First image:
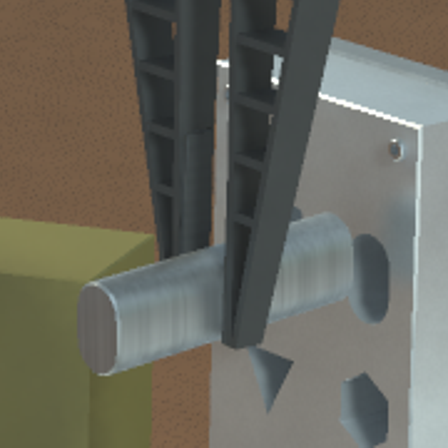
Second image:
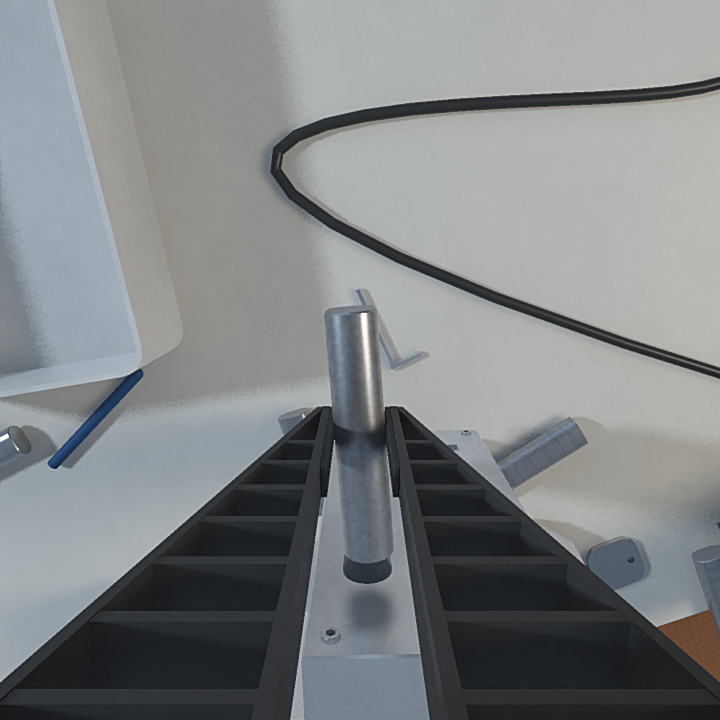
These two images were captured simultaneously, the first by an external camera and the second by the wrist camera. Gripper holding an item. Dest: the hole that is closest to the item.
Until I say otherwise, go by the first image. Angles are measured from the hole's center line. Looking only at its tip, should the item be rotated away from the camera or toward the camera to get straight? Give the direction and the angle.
Toward the camera, 2.1°
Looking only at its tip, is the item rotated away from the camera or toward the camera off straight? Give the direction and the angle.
Away from the camera, 2.1°
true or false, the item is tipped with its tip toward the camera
false
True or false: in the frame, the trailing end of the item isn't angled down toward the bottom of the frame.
False
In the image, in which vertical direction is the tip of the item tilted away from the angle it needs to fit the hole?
Up
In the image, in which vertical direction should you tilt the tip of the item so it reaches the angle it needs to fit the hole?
Down
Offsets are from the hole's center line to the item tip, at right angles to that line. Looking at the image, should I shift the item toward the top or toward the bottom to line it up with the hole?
Shift it toward the bottom of the image.
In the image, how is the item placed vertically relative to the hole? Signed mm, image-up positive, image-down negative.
+5.7 mm
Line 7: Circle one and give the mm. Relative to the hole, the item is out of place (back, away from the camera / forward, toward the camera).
Forward, toward the camera, 1.8 mm
